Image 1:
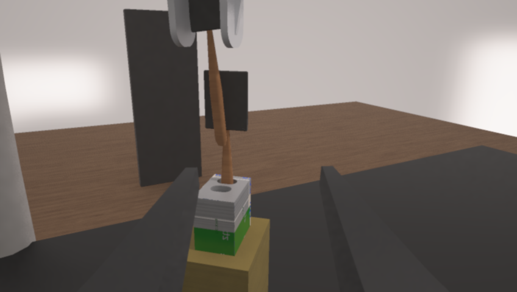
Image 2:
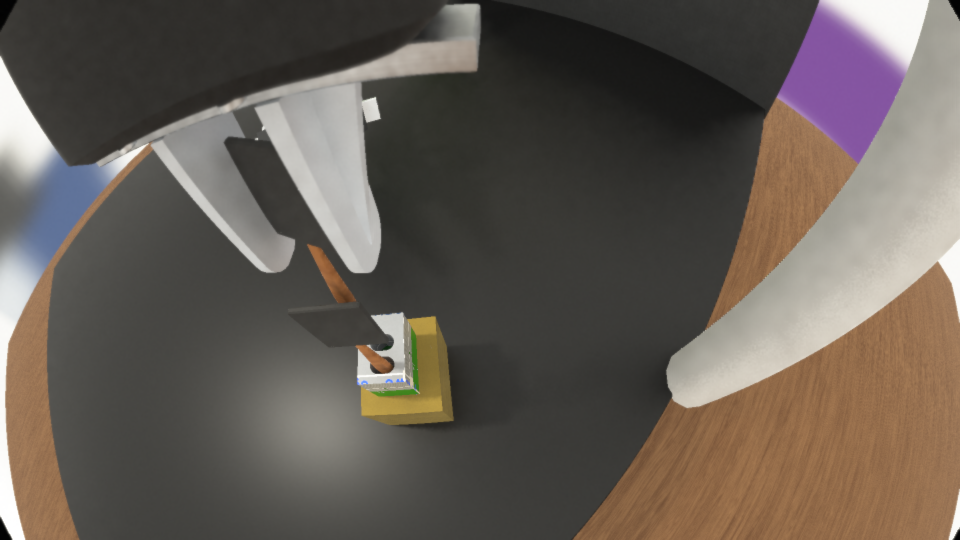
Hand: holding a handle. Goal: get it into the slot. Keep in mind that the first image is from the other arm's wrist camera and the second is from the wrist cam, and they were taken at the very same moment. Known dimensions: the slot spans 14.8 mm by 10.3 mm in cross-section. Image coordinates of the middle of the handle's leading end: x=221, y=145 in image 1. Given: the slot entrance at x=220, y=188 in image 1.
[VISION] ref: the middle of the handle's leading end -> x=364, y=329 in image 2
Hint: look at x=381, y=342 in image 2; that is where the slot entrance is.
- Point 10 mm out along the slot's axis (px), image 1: x=220, y=175
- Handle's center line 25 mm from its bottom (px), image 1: x=217, y=108
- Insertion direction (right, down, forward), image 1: [-0.01, 0.95, 0.30]
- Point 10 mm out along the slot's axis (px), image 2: x=376, y=336
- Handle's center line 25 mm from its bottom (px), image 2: x=351, y=308
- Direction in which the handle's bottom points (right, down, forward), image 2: [-0.07, 0.51, 0.86]
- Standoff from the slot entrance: 30 mm
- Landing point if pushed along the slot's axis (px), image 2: x=382, y=348
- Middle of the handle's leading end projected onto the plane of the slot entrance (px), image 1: x=222, y=186

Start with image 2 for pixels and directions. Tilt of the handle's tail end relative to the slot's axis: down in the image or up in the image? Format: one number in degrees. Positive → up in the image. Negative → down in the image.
+1

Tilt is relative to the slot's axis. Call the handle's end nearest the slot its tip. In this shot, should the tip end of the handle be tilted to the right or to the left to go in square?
It should be tilted to the right.

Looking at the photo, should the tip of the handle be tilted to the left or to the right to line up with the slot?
To the right.

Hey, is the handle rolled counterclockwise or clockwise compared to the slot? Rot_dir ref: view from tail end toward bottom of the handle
Clockwise

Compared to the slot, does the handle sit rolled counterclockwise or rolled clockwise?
Clockwise

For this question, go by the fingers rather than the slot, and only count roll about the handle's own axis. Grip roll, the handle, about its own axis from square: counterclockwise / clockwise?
Clockwise

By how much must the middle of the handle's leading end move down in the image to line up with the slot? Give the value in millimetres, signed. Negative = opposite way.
-3

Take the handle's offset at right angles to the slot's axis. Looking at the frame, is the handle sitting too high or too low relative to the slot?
Too low

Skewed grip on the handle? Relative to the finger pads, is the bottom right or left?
Left

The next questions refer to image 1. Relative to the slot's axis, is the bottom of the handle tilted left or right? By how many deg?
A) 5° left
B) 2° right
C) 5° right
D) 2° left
C
